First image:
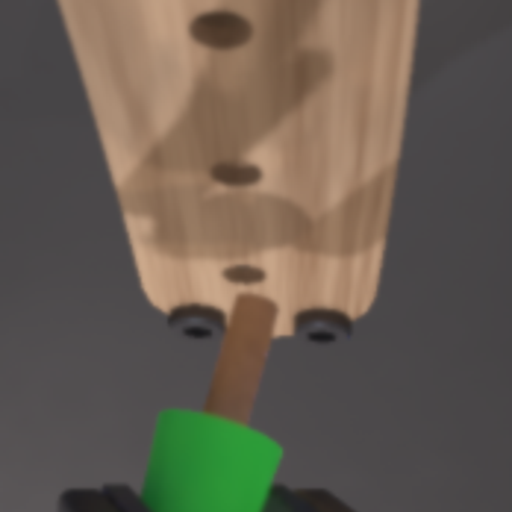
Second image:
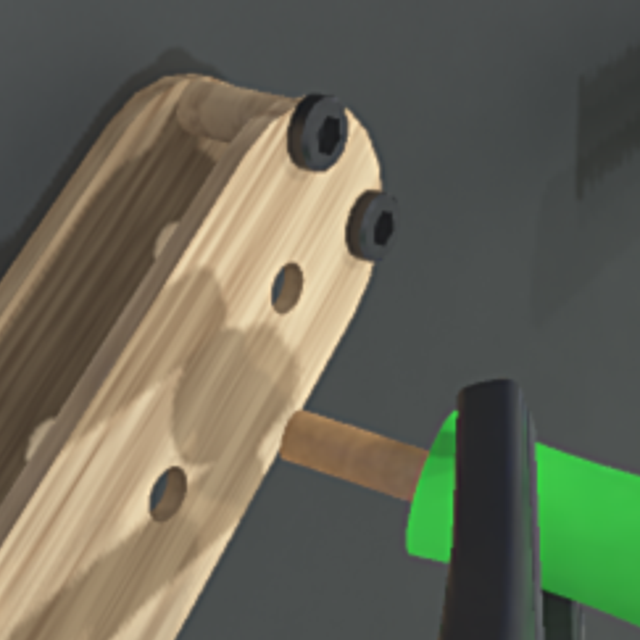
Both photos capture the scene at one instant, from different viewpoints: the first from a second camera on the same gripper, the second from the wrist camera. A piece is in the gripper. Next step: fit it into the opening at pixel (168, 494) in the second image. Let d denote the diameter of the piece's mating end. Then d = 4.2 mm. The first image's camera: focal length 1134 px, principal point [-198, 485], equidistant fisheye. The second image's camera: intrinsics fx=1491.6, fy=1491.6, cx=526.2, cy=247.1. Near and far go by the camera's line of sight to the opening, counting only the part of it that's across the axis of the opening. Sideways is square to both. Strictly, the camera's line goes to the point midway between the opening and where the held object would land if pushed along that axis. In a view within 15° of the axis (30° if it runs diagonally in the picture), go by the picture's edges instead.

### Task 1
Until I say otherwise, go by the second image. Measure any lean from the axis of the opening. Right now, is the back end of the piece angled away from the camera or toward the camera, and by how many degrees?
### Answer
Away from the camera, 14 degrees
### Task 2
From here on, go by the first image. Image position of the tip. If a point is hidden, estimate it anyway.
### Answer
[257, 301]
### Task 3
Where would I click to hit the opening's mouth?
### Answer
[236, 173]
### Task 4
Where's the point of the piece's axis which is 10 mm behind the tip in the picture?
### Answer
[228, 406]
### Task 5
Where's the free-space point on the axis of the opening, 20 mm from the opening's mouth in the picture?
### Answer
[231, 390]
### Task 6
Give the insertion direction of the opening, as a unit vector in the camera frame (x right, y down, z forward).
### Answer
[0.16, -0.96, 0.21]
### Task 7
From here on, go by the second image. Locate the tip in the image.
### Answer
[290, 433]
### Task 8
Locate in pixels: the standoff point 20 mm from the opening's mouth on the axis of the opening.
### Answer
[372, 568]
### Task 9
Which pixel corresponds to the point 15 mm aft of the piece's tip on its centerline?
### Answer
[464, 491]
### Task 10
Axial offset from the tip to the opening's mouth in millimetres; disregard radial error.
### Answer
9 mm
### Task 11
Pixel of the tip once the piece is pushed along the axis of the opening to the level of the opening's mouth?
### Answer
[204, 405]
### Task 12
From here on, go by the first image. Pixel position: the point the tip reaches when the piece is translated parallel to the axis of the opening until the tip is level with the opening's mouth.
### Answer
[258, 215]
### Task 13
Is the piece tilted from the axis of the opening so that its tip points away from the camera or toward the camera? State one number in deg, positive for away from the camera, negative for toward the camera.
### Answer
-5
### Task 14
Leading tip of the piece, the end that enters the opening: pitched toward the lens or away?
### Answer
Toward the lens
